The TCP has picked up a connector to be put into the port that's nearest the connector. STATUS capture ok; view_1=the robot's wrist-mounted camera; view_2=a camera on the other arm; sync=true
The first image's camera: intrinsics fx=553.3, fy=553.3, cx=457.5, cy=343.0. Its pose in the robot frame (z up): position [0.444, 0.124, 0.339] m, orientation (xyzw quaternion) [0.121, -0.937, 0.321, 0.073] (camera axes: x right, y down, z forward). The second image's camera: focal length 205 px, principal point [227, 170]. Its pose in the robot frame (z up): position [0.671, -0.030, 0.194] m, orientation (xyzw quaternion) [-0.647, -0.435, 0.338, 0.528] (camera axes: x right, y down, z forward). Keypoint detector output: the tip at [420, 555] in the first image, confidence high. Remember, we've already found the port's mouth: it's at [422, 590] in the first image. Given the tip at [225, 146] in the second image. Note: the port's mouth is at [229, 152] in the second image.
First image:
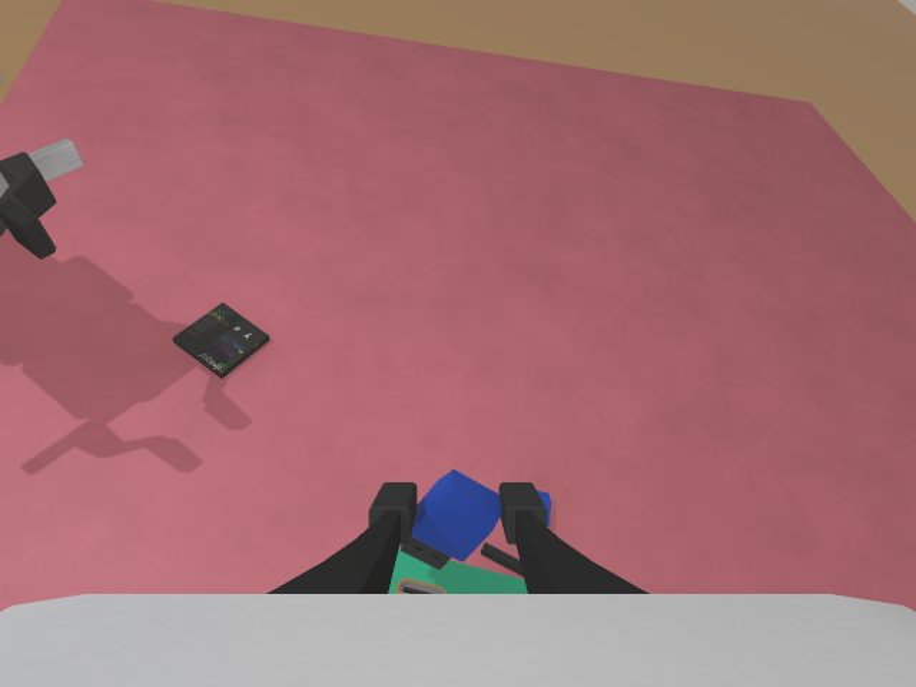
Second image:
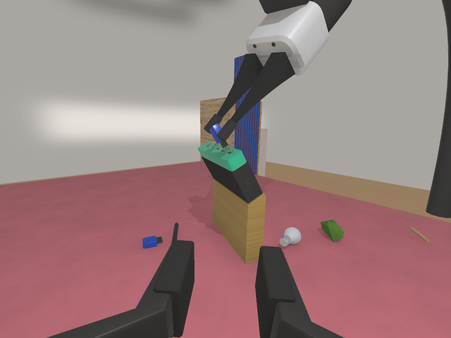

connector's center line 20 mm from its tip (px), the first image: [457, 514]
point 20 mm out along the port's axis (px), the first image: [439, 542]
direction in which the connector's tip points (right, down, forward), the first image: [-0.56, 0.74, 0.37]
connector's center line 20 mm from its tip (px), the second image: [217, 133]
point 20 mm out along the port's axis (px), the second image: [223, 139]
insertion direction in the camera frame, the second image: [0.43, 0.82, 0.38]
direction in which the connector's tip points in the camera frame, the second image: [0.51, 0.86, 0.07]
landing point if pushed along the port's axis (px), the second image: [228, 153]
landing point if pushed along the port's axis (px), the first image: [412, 580]

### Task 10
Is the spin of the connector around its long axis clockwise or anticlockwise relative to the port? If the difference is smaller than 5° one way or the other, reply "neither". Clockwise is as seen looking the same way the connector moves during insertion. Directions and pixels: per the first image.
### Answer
neither

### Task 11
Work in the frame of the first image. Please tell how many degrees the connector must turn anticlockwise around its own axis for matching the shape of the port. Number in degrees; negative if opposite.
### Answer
-3

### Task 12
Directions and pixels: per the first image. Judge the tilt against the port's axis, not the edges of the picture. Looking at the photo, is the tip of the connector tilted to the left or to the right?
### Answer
To the left.

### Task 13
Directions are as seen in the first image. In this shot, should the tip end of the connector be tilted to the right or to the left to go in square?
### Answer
It should be tilted to the right.

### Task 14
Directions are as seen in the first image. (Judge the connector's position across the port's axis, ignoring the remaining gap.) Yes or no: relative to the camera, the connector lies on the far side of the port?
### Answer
Yes

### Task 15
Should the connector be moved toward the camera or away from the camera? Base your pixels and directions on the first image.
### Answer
toward the camera

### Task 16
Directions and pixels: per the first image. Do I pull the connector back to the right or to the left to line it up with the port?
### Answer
right

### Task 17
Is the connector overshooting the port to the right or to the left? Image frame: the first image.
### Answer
left
